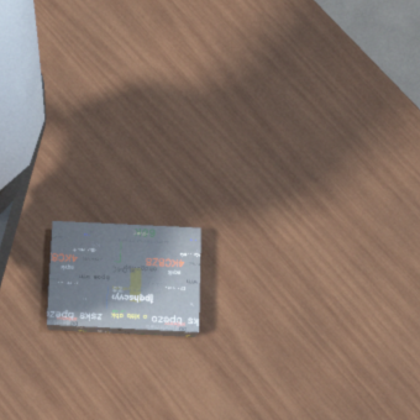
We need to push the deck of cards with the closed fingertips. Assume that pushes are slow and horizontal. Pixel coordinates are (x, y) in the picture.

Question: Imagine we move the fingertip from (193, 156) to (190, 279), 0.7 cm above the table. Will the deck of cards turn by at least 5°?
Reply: Yes.
